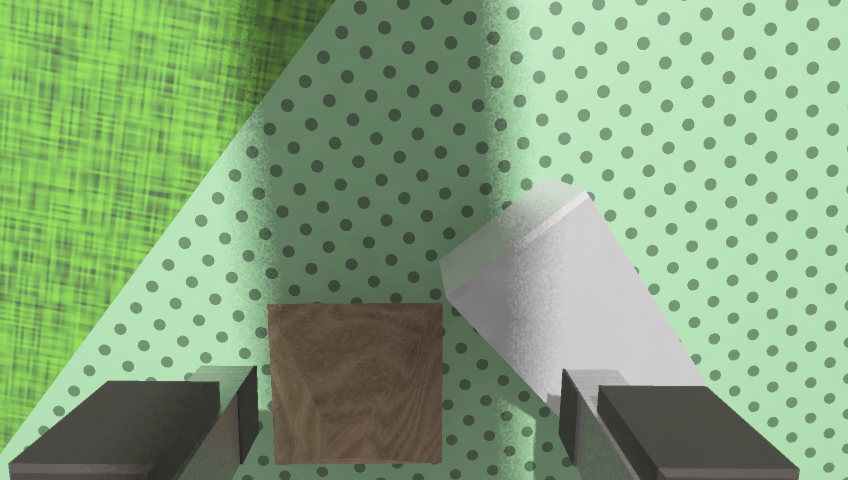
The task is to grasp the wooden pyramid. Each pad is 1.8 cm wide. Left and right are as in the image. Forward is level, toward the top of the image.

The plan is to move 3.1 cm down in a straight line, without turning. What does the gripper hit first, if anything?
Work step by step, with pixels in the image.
Path of the gripper's tip: (409, 400) to (410, 354)
Height above the table: 4.3 cm to 1.2 cm
After 1.6 cm, a finger hits the plastic wedge at (549, 346).
Answer: The plastic wedge
